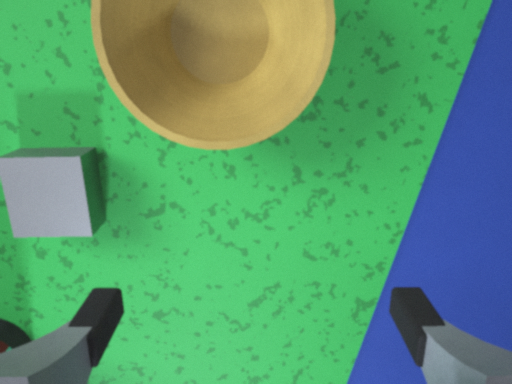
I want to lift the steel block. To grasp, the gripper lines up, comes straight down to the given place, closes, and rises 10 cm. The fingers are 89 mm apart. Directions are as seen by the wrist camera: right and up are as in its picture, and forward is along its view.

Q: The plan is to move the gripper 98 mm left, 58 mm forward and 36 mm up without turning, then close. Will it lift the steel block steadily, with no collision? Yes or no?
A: No

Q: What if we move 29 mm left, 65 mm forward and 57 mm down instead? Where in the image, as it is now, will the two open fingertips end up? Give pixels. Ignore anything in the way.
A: [105, 382] and [287, 381]

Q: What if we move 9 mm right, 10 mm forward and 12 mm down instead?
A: [156, 328] and [405, 328]

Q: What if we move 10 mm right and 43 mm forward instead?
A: [177, 275] and [381, 274]

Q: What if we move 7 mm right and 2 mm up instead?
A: [144, 294] and [410, 294]
